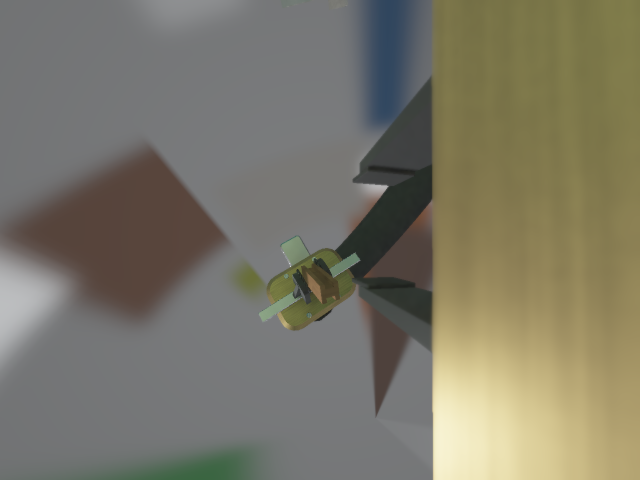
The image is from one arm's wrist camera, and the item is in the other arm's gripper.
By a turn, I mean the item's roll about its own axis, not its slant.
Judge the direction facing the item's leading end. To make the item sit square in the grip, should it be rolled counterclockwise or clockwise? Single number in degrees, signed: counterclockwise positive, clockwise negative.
19.2

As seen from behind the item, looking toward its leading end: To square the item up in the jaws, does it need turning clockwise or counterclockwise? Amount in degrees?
clockwise, 19.2°

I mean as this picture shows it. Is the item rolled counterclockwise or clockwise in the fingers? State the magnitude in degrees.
clockwise, 19.2°

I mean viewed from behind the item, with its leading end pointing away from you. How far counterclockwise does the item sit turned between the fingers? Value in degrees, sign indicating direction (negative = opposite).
19.2
